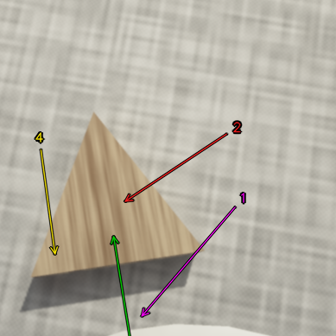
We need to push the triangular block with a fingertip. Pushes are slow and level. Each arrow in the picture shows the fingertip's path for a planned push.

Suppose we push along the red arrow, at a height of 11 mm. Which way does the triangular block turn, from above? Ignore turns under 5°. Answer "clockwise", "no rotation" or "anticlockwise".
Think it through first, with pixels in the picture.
The push goes from (226, 133) to (125, 201).
In the picture, it goes mostly left.
The center of mass is at (108, 214).
The push's line passes through the center of mass.
Pushing left, through the center of mass, slides it with almost no turn.
Answer: no rotation
